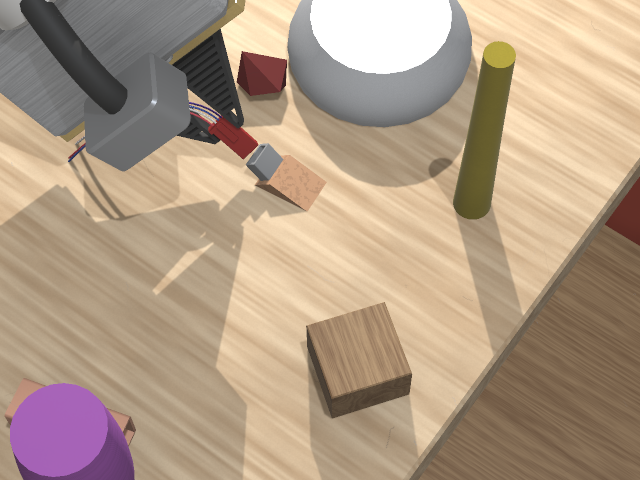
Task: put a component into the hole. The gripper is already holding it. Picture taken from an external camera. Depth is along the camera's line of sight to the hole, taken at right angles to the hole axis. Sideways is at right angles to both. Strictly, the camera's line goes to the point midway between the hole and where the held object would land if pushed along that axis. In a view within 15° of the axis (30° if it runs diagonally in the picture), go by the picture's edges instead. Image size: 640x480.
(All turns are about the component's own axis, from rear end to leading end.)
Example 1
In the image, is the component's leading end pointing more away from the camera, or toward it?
away
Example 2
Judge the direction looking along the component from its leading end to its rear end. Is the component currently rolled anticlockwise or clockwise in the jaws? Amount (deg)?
clockwise, 19°
